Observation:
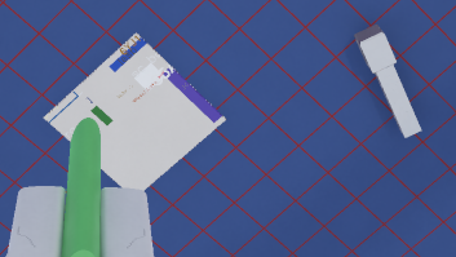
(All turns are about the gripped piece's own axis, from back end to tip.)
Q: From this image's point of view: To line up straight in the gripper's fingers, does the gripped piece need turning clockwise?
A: No
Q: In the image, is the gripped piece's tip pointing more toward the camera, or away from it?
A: Away
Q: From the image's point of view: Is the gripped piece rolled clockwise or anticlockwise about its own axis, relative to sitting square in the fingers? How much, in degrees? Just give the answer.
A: Clockwise, 6°
